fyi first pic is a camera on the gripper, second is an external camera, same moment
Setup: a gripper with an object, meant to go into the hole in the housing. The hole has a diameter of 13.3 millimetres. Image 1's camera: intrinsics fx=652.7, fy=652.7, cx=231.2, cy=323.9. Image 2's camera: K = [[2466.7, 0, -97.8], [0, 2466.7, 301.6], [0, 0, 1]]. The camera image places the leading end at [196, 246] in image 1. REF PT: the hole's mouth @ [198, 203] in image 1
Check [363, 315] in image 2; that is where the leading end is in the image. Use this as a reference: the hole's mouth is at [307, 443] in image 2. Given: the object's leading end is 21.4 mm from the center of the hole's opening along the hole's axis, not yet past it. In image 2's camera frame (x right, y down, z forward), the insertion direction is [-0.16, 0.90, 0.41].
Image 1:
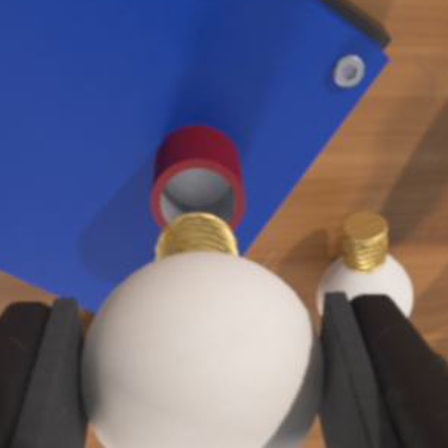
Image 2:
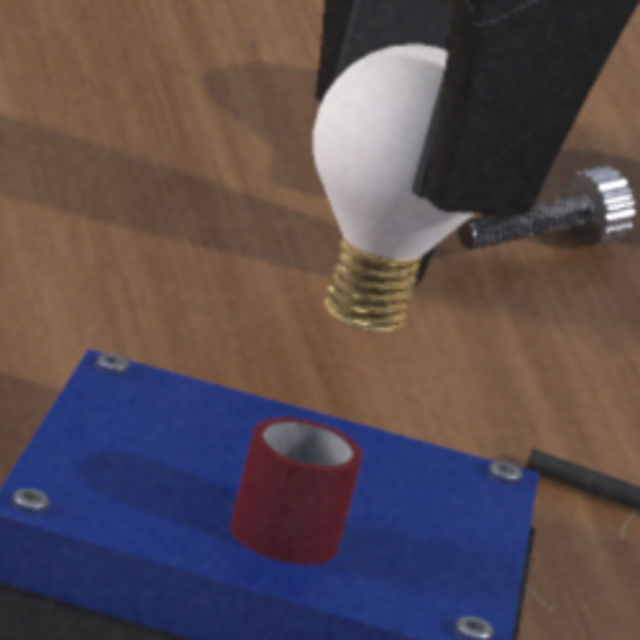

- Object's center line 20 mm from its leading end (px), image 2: [397, 191]
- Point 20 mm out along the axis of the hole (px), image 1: [199, 264]
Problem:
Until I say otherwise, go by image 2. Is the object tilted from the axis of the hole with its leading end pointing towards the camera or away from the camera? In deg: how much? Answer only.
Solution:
1 deg away
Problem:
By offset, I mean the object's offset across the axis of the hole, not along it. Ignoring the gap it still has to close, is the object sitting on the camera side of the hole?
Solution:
No
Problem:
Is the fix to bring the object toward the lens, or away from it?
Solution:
Toward the lens, 2.3 mm.
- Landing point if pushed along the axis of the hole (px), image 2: [330, 443]
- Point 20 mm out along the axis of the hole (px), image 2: [338, 323]
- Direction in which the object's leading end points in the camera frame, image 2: [-0.16, 0.89, 0.42]
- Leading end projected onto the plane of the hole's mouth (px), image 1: [195, 183]
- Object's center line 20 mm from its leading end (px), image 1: [201, 330]
